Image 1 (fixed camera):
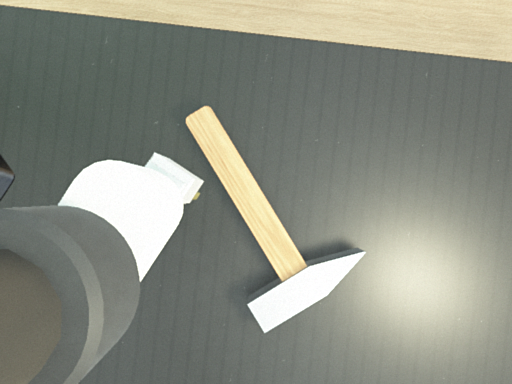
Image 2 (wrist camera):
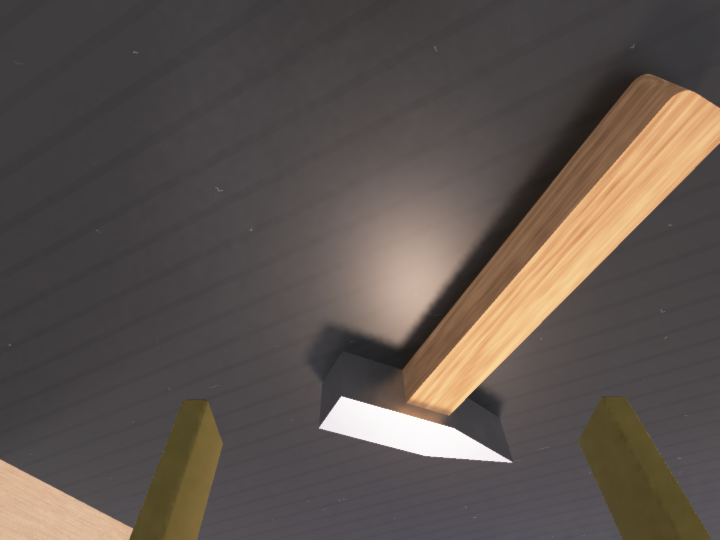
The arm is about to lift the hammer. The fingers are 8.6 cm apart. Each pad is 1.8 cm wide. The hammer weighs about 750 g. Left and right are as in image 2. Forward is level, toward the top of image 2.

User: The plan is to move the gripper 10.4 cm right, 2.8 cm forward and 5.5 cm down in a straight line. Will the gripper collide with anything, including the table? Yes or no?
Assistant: No
